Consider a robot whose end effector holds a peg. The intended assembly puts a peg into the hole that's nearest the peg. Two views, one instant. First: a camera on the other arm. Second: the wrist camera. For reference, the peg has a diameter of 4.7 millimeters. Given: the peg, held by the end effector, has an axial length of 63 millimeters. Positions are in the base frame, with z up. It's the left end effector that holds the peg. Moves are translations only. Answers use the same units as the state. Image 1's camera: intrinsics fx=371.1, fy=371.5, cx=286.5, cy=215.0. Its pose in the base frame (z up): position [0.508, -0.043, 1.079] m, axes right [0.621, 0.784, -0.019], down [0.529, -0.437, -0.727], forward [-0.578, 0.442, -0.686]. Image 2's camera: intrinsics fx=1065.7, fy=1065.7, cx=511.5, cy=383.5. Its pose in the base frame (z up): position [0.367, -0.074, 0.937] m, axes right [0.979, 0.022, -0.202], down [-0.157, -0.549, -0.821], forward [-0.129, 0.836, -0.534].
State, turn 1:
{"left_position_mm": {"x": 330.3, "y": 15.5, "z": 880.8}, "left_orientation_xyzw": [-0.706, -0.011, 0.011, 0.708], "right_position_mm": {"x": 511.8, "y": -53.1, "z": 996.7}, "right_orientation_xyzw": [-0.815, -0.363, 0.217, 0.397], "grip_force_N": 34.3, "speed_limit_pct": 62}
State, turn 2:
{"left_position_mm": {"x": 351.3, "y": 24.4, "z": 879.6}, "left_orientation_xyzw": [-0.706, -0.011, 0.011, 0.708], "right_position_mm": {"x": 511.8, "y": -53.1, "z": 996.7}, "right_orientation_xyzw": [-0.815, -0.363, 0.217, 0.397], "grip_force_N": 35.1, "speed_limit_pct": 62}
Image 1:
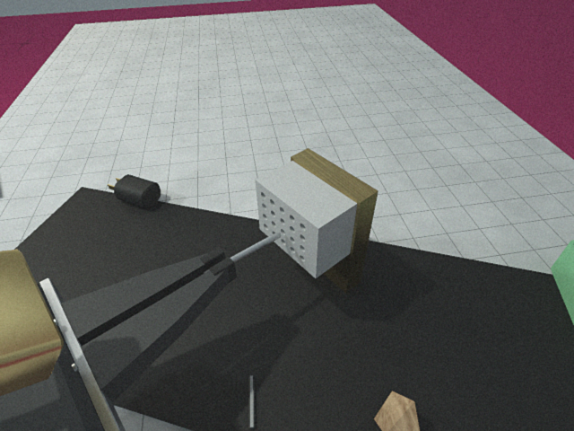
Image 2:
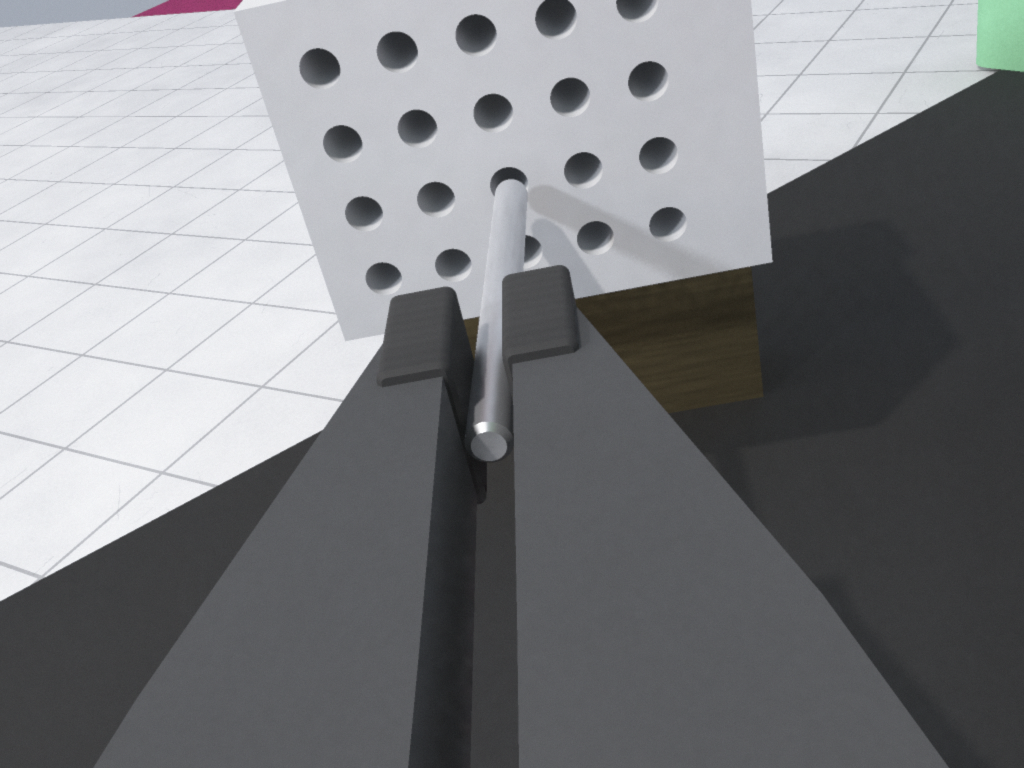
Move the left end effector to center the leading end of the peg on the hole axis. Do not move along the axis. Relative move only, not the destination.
{"x": -0.3, "y": 0.0, "z": -0.1}
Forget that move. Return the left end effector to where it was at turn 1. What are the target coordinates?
{"x": 330.3, "y": 15.5, "z": 880.8}
